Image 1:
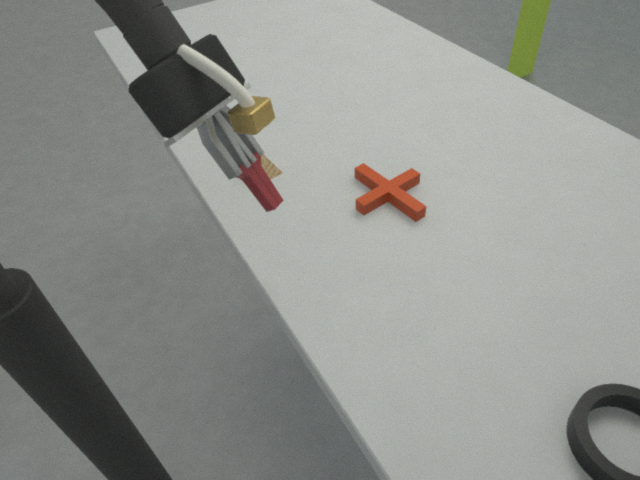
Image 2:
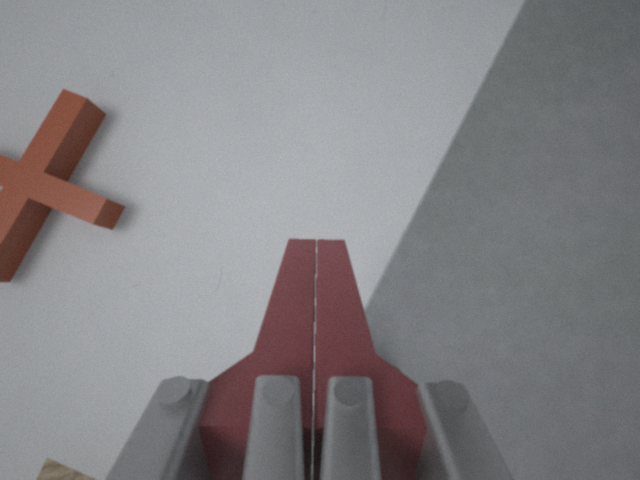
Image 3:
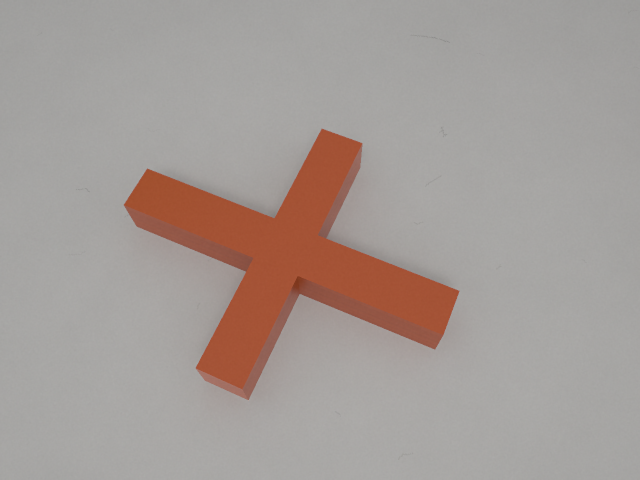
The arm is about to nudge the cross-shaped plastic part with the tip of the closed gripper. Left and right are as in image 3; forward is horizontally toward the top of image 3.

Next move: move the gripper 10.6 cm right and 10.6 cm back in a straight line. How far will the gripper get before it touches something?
All the way
